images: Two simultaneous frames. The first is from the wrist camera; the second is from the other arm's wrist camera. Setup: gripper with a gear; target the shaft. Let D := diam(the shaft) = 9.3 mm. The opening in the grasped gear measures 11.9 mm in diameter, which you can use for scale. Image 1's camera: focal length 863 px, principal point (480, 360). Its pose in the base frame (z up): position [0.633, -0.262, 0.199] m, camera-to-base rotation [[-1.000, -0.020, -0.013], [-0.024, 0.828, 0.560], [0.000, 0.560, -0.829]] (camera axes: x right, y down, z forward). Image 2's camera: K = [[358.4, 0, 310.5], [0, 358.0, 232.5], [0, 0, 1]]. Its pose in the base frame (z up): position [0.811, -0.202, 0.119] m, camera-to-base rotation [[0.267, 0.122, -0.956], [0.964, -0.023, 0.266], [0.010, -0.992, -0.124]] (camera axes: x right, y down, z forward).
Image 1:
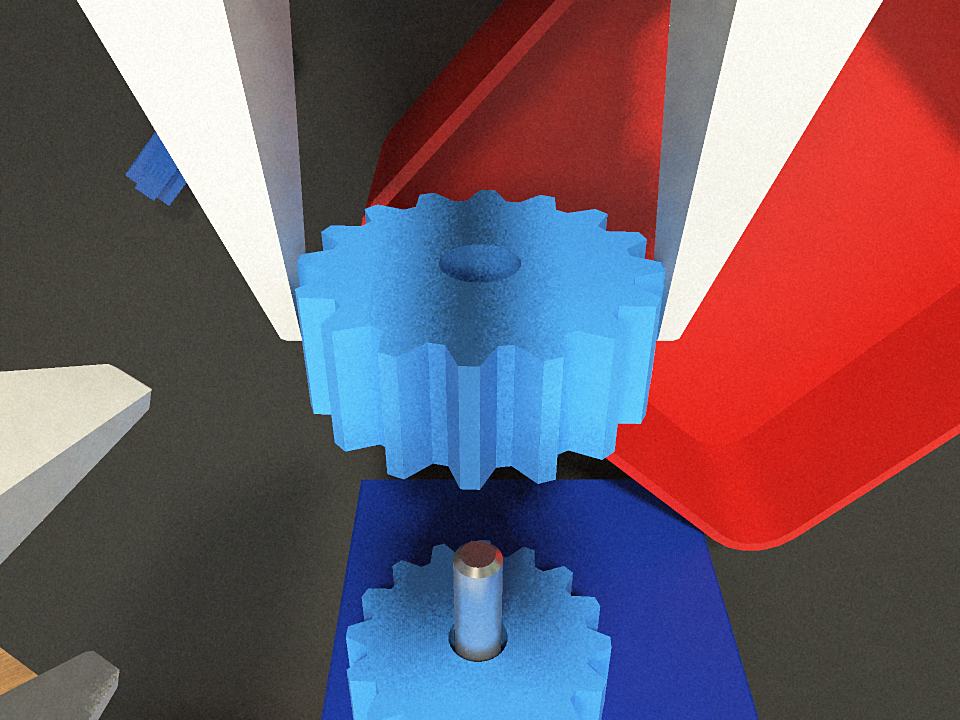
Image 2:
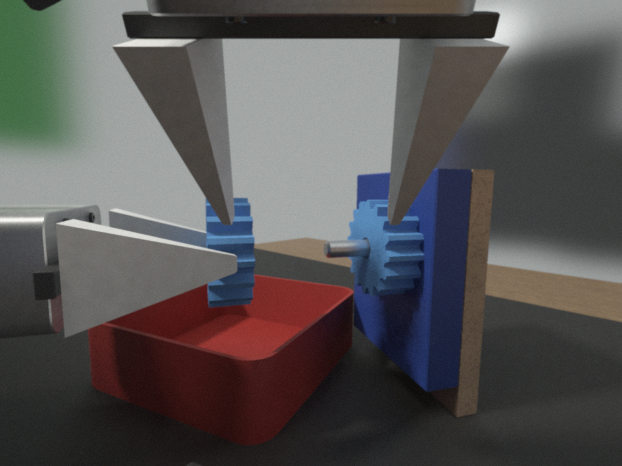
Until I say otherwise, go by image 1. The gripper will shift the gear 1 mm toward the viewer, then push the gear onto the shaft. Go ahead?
Not yet. That move goes the wrong way. Shift the gear 1 mm away from the viewer. Then push it straight on.
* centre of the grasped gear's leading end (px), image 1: (479, 374)
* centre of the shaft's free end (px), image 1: (477, 554)
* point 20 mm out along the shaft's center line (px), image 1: (477, 472)
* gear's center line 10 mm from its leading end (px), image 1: (479, 320)
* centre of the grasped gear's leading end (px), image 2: (247, 250)
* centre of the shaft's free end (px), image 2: (325, 249)
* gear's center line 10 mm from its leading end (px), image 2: (227, 251)
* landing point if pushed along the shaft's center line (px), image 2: (325, 247)
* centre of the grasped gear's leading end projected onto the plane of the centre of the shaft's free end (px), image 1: (479, 558)
